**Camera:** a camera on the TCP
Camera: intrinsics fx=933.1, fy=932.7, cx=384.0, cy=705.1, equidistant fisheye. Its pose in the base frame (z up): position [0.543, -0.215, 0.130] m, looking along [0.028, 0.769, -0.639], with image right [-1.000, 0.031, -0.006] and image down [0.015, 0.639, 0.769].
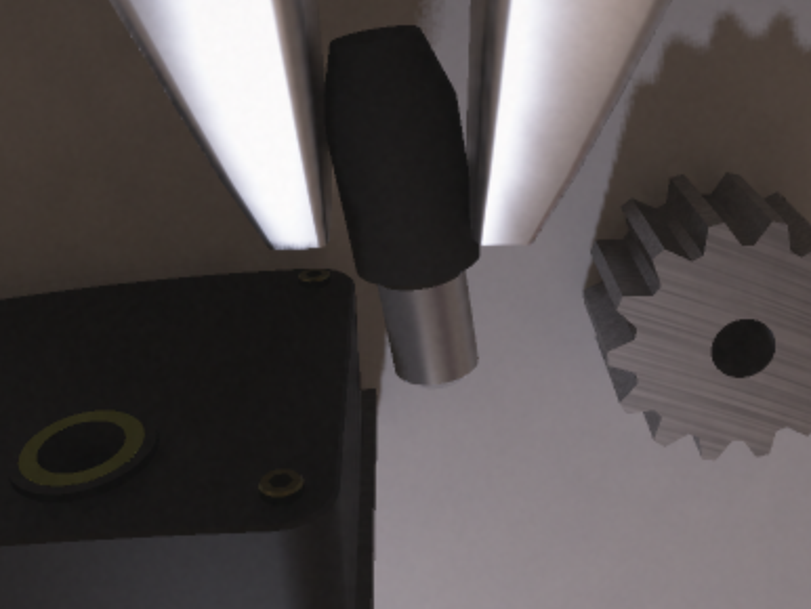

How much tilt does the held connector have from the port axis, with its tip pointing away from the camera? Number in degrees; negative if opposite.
-1.7

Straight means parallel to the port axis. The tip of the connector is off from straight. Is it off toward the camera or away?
toward

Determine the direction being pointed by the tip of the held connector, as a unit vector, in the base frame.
[-0.15, 0.99, 0.00]

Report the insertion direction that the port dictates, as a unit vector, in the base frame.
[0.00, 1.00, 0.00]

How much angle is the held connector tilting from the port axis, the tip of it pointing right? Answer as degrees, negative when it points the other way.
8.3

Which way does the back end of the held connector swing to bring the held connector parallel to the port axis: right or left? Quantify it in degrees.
right, 8.3°

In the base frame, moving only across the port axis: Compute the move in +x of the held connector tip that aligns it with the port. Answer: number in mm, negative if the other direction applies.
37.9

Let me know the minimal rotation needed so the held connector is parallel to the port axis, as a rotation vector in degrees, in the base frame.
[0, 0, -8]

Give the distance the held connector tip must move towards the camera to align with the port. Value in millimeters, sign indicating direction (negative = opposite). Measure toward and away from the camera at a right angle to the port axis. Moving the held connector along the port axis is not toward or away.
3.4

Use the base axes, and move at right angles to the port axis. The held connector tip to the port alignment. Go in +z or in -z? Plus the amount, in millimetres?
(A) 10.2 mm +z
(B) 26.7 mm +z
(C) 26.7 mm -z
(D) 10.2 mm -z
A

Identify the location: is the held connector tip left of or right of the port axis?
right

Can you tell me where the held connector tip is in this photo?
[438, 373]

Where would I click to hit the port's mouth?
[80, 446]

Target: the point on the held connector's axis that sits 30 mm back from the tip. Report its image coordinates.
[390, 112]

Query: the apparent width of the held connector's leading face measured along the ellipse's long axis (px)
58 px

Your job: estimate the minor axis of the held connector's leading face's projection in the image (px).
28 px

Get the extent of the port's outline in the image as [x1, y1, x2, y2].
[36, 420, 125, 474]

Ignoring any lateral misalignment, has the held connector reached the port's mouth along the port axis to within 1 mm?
yes

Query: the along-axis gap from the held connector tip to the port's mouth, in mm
0.6 mm

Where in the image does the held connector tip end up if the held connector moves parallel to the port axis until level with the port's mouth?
[438, 378]

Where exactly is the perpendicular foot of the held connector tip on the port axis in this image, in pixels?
[79, 441]
